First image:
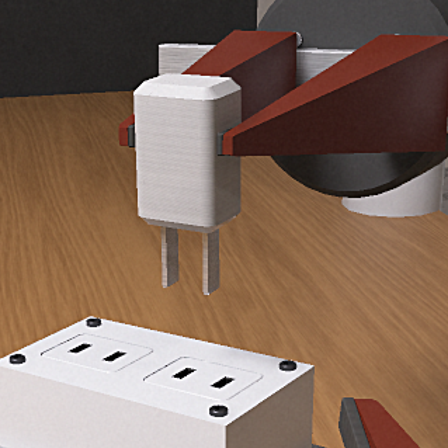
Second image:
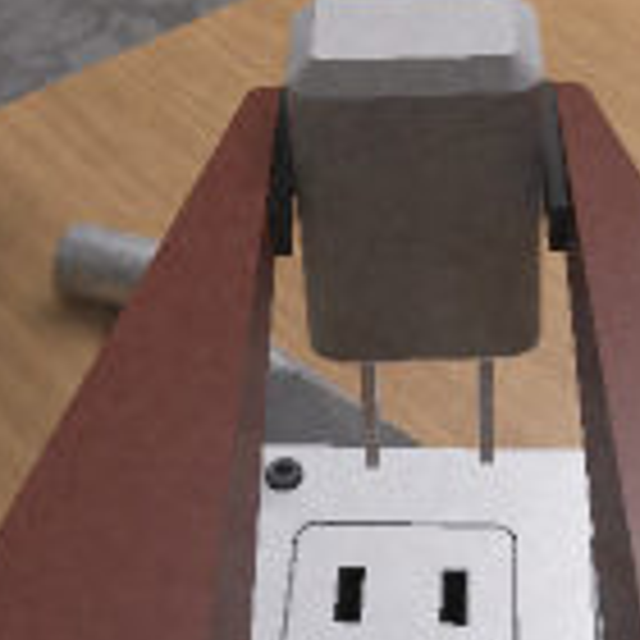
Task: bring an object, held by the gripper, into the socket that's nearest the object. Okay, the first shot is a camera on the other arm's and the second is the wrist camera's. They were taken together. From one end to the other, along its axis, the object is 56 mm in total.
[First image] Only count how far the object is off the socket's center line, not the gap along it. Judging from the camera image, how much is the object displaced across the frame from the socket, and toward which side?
3.2 mm toward the left
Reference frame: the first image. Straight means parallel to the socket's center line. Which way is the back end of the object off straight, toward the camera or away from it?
Toward the camera, by 3°.
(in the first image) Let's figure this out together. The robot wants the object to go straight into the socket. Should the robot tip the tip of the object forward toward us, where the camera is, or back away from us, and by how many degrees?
Forward toward us, 3 degrees.
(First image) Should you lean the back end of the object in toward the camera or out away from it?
away
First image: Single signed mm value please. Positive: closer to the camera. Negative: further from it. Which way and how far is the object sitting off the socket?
-2.0
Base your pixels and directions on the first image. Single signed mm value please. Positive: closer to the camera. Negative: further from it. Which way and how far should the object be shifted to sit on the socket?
2.0
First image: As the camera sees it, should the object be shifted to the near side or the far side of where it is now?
the near side
